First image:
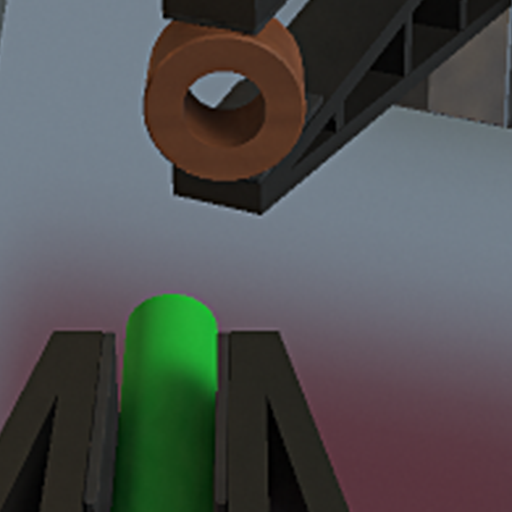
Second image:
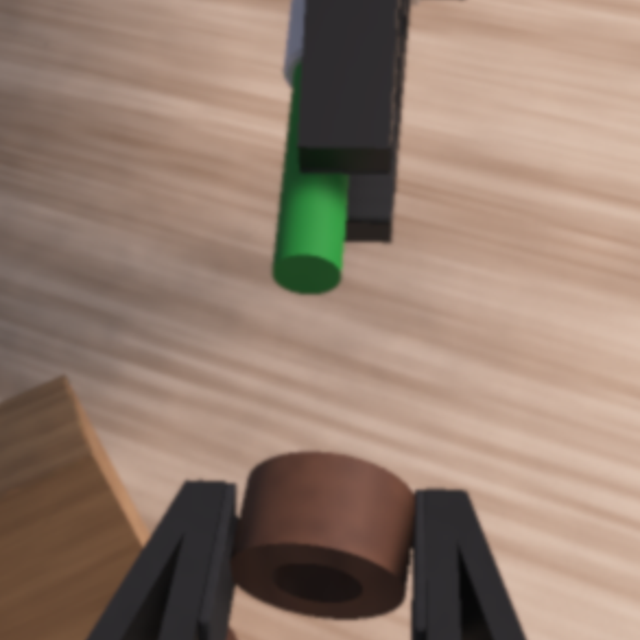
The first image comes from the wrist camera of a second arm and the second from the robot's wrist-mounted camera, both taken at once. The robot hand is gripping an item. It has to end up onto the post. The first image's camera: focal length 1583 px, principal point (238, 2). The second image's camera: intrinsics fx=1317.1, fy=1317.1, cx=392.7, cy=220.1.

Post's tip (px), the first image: (171, 330)
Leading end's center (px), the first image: (224, 110)
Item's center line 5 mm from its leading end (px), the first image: (225, 90)
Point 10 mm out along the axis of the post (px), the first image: (174, 262)
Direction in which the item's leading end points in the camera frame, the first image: [-0.01, 0.37, -0.93]
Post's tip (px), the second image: (306, 275)
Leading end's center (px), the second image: (332, 492)
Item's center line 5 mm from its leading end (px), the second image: (324, 539)
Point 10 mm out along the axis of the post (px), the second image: (300, 349)
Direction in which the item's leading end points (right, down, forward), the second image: [0.13, -0.77, 0.62]
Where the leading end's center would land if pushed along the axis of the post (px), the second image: (348, 251)
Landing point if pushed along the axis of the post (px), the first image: (224, 284)
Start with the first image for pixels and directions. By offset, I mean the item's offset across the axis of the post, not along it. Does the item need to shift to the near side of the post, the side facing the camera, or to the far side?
far
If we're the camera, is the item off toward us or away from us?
toward us
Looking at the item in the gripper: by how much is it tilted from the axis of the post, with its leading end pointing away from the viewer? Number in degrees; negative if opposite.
-6
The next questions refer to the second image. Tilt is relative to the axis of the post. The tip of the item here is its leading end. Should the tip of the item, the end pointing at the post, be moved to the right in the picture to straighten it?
No
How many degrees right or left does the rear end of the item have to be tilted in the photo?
6° right.
